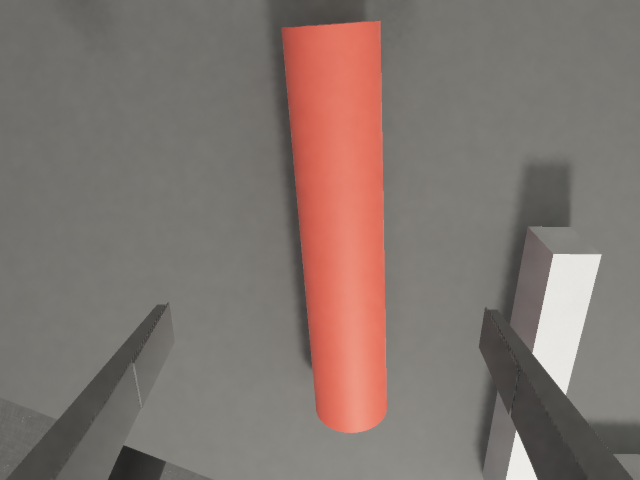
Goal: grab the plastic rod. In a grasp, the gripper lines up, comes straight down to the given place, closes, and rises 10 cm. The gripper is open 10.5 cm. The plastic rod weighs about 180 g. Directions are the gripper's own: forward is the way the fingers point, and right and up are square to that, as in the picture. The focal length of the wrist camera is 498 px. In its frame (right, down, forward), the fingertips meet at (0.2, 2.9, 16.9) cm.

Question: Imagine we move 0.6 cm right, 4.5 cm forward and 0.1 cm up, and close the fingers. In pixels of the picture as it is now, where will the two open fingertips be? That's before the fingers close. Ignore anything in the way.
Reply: (216, 261) and (466, 264)

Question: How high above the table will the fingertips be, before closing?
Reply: 3.7 cm

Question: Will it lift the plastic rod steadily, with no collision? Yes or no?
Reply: No
